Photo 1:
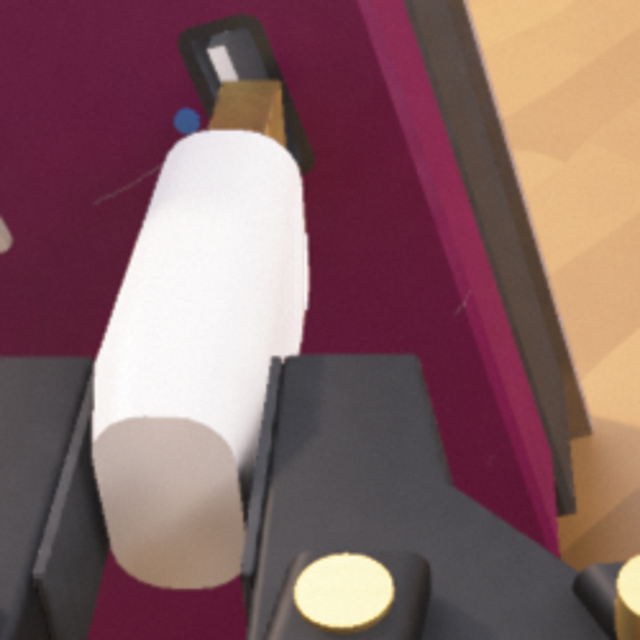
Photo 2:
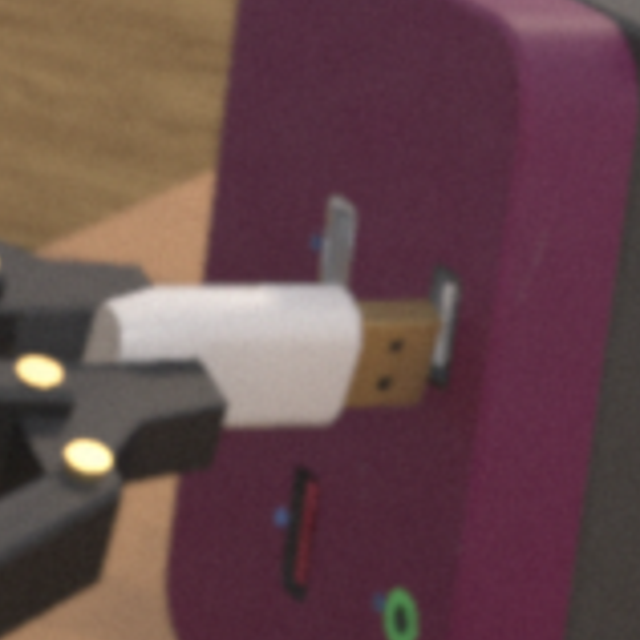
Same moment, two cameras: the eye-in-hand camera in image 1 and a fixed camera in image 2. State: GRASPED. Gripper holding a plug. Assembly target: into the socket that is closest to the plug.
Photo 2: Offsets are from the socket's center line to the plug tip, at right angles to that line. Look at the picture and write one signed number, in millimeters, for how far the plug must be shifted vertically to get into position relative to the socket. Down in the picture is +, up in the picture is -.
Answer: -2.9 mm
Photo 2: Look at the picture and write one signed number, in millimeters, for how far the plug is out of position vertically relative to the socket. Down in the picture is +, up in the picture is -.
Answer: +2.9 mm
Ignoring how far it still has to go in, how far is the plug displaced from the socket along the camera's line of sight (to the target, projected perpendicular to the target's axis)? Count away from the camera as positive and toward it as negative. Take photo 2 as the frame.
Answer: +1.3 mm
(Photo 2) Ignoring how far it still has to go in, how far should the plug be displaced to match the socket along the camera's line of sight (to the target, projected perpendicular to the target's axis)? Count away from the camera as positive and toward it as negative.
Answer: -1.3 mm
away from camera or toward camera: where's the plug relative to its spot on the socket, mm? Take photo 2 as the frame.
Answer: away from camera, 1.3 mm
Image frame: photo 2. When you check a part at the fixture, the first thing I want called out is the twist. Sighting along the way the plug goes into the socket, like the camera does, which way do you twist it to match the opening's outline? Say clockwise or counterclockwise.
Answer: counterclockwise
